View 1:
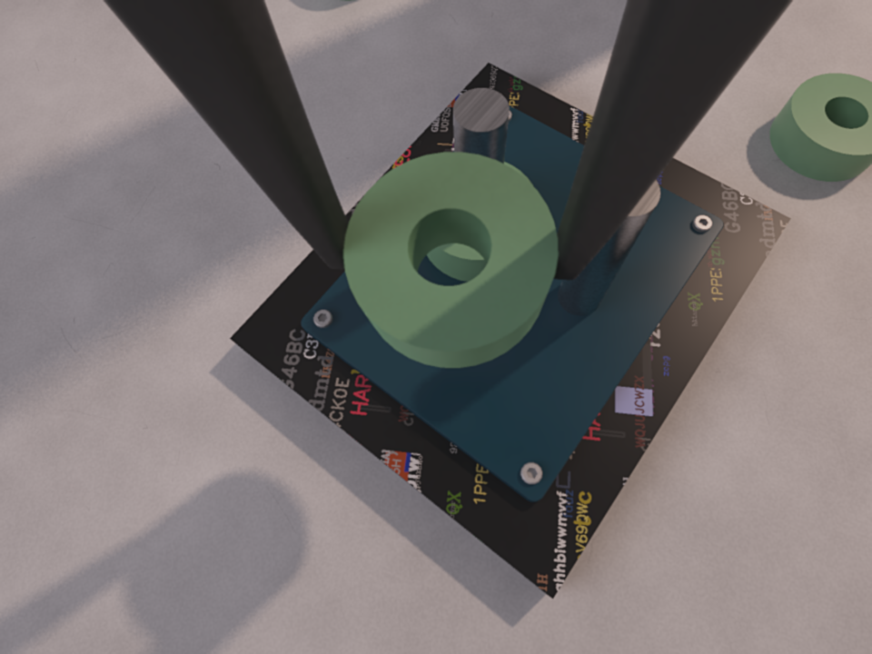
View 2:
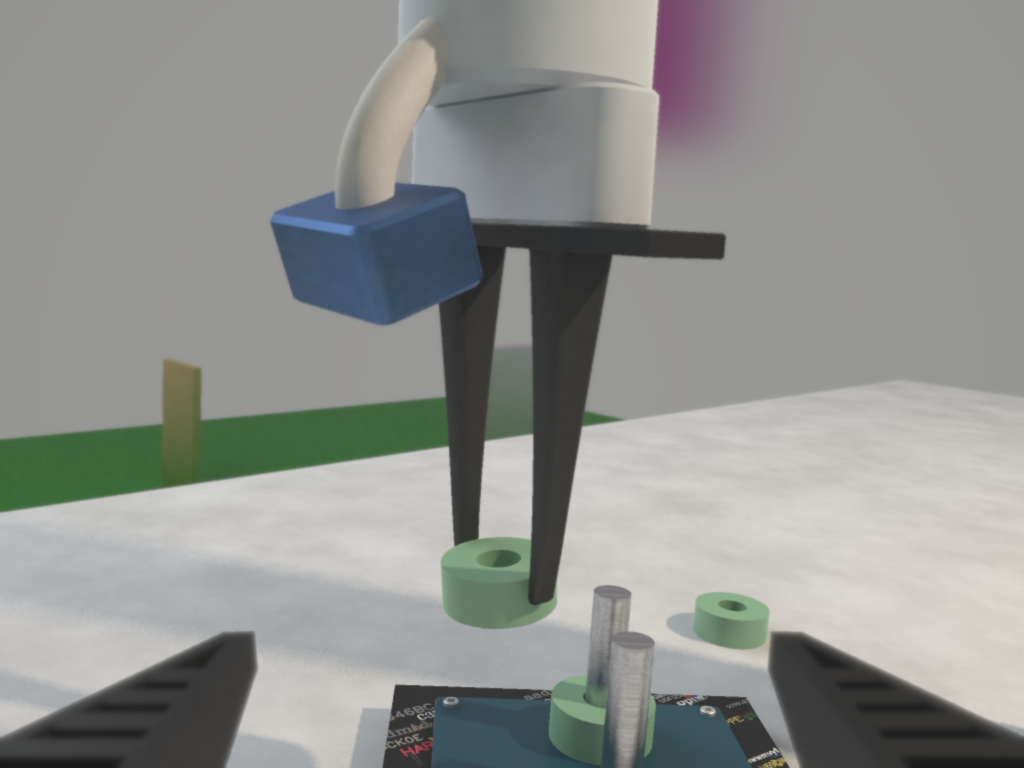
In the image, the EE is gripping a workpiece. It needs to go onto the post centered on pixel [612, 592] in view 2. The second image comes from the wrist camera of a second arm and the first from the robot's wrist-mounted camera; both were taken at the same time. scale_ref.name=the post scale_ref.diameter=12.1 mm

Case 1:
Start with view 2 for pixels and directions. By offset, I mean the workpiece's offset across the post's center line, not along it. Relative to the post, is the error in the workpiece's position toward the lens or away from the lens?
Toward the lens
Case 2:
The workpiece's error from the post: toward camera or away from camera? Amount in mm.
Toward camera, 25 mm.
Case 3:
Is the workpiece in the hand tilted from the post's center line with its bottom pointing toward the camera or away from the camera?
Away
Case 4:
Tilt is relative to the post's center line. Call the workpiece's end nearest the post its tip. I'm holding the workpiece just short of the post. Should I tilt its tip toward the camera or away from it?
Toward the camera.
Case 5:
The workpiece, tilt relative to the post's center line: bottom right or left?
Right
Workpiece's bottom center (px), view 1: [452, 277]
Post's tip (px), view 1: [481, 109]
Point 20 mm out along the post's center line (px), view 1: [483, 27]
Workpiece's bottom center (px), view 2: [500, 602]
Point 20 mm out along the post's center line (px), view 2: [617, 531]
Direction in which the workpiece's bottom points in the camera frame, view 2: [0.03, 0.98, 0.21]
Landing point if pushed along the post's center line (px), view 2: [499, 612]
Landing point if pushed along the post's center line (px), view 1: [453, 284]
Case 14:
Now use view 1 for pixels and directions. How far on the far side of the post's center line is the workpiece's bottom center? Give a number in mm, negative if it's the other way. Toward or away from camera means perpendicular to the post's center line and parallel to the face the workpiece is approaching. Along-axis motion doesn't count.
-42
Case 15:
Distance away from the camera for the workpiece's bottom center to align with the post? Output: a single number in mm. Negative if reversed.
42
